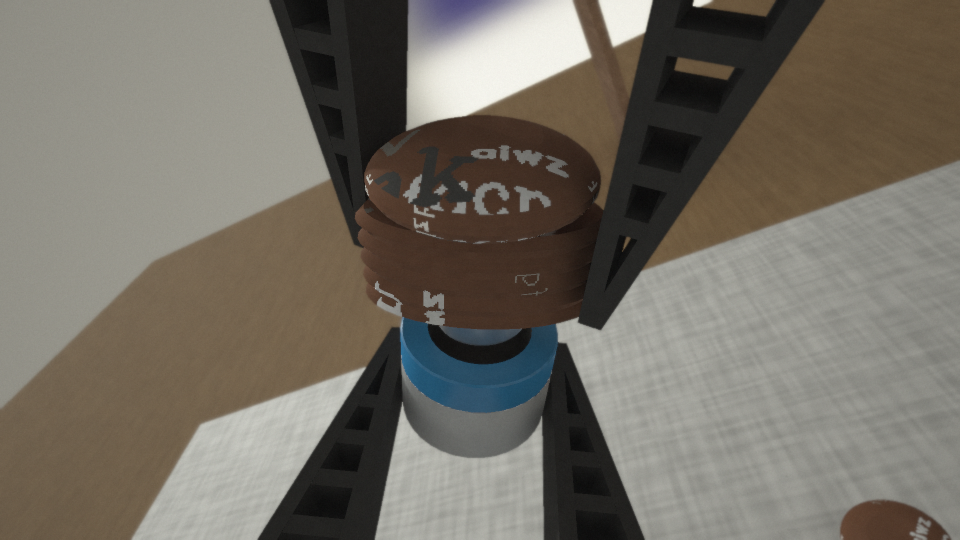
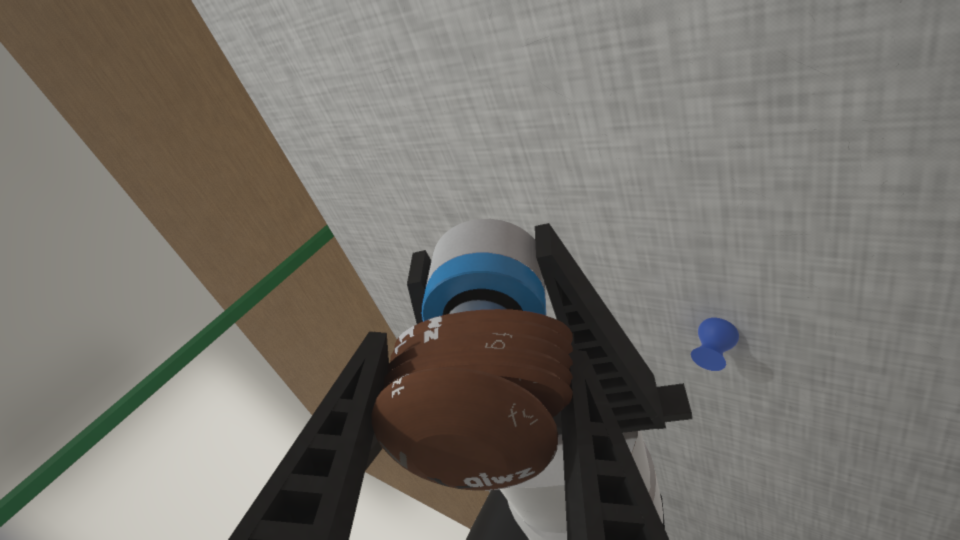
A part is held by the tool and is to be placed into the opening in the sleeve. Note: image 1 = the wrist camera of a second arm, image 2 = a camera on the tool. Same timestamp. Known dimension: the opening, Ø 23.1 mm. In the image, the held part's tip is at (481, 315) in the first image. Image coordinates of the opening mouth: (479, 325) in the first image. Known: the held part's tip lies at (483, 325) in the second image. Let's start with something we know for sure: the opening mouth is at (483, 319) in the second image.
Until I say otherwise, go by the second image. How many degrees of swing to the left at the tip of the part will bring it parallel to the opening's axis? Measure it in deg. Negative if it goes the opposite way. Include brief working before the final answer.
Tip at (483, 325)
30 mm back along its center line: (466, 419)
If it were straight, that would be at (475, 420)
The difference has a component of 9.1 px to the left
At about 4.32 px/mm, that's 9.1 / 4.32 = 2.1 mm
Its rear end leans asin(2.1 / 30) = 4° that way, so its tip points to the right
Final answer: 4
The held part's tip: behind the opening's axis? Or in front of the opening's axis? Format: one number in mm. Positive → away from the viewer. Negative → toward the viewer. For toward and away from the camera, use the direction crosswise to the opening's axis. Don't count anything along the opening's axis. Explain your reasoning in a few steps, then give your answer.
The second image: tip at (483, 325), opening at (483, 319)
The first image: tip at (481, 315), opening at (479, 325)
Let g be the gap along the axis, d the offset away from the second image's camera, and s the offset to the right in the second image
s ≈ 0.0 mm
In the second image it looks 1.9 mm out along the axis: 0.72 g + 0.69 d = 1.9
In the first image it looks 2.3 mm out along the axis: 0.74 g - 0.63 d - 0.24 s = 2.3
Solving: g = 2.9 mm, d = -0.3 mm
Final answer: -0.3
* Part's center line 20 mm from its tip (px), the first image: (482, 237)
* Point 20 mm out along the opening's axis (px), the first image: (486, 251)
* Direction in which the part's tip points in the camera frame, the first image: [-0.01, 0.82, 0.57]
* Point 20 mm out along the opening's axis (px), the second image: (478, 376)
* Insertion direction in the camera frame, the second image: [0.06, -0.65, 0.76]
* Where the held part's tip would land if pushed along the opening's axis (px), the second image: (483, 318)
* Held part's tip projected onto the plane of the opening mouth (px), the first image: (480, 325)
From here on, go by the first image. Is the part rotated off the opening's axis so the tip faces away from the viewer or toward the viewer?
Toward
